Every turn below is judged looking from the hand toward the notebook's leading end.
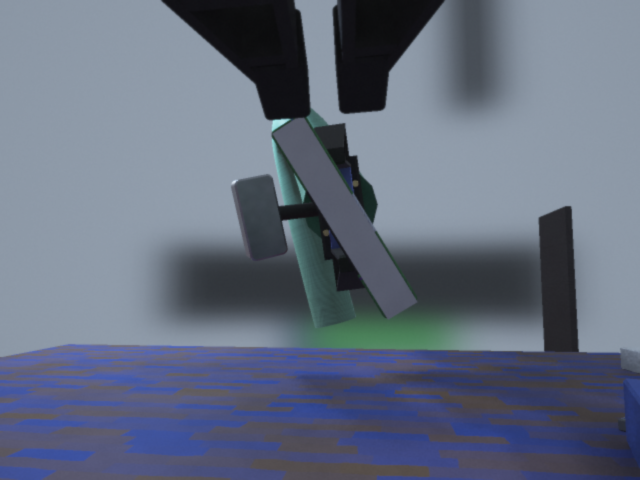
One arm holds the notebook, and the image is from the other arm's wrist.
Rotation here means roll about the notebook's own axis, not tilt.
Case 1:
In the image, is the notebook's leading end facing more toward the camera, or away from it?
toward
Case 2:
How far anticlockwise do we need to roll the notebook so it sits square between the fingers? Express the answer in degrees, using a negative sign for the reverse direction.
+24
